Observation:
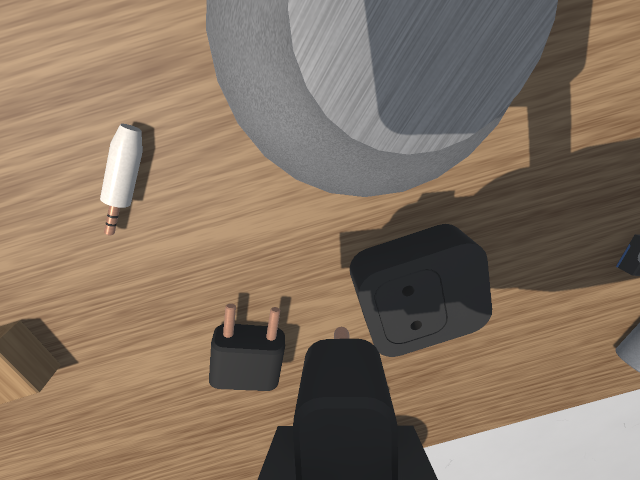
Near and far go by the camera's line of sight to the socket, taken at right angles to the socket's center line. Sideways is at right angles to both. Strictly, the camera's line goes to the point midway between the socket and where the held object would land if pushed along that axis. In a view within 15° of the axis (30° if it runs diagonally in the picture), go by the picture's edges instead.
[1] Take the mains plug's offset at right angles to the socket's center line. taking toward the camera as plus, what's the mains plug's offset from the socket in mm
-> +23 mm
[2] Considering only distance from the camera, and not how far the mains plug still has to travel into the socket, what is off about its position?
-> It is too close to the camera
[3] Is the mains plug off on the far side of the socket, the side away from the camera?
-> No
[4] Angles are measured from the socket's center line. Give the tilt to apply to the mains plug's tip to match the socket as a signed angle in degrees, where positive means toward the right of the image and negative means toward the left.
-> -2.1°
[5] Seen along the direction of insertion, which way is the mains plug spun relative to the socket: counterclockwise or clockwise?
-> It's spun clockwise.
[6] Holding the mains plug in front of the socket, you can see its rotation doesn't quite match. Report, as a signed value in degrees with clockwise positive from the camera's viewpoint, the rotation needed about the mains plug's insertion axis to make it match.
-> -15.6 degrees
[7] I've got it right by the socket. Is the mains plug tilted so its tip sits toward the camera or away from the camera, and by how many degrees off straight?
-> Tip away from the camera, 18.3°
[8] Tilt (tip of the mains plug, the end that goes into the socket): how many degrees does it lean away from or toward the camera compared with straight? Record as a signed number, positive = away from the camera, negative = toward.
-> 18.3°
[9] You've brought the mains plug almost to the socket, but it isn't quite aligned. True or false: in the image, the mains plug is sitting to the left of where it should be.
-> True
